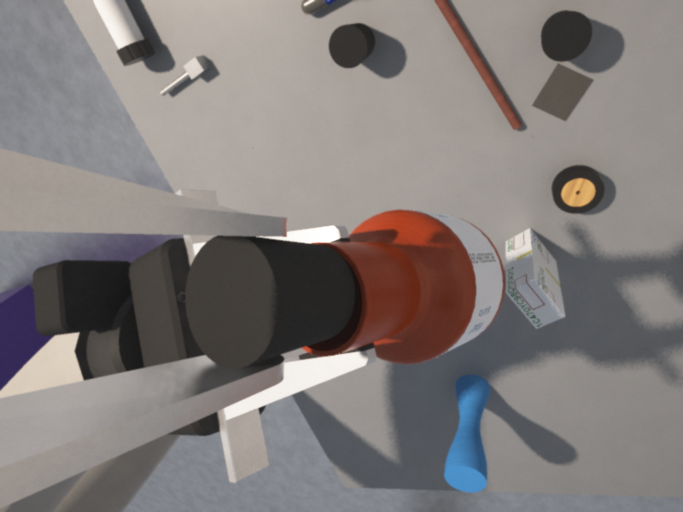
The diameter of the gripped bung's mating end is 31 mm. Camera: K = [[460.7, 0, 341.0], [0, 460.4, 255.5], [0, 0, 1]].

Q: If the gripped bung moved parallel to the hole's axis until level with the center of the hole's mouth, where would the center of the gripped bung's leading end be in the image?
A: [315, 291]
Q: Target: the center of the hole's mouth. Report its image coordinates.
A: [318, 299]
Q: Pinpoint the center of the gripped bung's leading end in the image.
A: [314, 292]
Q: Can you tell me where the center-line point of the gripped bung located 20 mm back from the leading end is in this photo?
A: [268, 296]
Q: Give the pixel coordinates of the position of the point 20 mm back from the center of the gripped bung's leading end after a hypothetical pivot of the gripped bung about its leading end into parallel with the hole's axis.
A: [268, 298]
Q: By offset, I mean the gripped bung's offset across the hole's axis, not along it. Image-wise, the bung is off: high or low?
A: High
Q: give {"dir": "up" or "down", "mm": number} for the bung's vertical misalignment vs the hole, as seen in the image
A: {"dir": "up", "mm": 2.3}
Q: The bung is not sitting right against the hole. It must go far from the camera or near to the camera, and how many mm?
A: Near to the camera, by 0.7 mm.
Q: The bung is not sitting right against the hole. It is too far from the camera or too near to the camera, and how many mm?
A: Too far from the camera, by 0.7 mm.
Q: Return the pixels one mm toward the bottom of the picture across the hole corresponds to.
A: 3.3
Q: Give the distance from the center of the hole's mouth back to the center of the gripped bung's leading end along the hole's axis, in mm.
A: 0.5 mm
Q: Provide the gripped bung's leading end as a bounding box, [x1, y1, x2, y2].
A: [278, 244, 354, 340]
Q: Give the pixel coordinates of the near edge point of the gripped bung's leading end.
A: [354, 286]
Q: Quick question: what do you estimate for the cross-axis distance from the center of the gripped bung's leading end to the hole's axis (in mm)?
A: 2.4 mm
